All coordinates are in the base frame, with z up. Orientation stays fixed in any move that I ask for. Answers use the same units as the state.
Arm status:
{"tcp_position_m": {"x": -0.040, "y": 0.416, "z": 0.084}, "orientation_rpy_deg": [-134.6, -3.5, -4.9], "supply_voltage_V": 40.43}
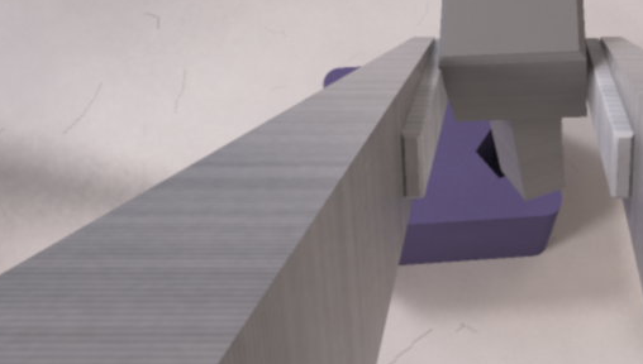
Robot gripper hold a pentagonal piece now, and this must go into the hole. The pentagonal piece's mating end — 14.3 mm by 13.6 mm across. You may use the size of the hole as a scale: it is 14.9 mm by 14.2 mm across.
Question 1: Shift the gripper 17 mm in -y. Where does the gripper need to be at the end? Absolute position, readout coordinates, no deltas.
{"x": -0.040, "y": 0.399, "z": 0.084}
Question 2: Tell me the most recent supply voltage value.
40.43 V
